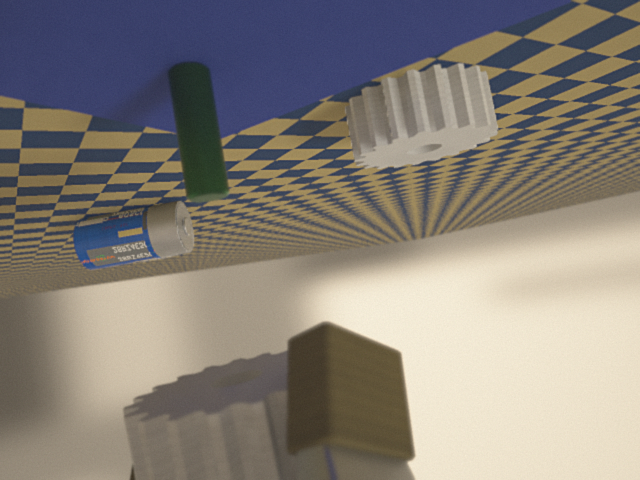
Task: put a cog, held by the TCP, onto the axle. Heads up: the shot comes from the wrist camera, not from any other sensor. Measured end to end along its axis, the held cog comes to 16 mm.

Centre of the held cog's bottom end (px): [236, 378]
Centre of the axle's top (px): [208, 198]
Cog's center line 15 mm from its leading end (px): [251, 454]
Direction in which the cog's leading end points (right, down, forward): [-0.20, -0.98, 0.03]
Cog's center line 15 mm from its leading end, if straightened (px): [248, 456]
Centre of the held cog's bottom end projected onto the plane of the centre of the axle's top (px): [209, 203]
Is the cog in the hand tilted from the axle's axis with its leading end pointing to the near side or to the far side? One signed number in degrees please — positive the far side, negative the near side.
-2
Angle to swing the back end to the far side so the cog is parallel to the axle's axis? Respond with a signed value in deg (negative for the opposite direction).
-2
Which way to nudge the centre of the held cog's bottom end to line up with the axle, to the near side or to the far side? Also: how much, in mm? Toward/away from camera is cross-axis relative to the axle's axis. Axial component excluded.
Near side, 5.1 mm
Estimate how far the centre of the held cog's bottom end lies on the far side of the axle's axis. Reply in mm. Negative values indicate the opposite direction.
5.1
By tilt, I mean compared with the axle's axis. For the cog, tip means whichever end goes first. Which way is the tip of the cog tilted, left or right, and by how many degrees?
Left, 2 degrees
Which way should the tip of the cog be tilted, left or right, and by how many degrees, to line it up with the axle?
Right, 2 degrees
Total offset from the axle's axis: 5.1 mm
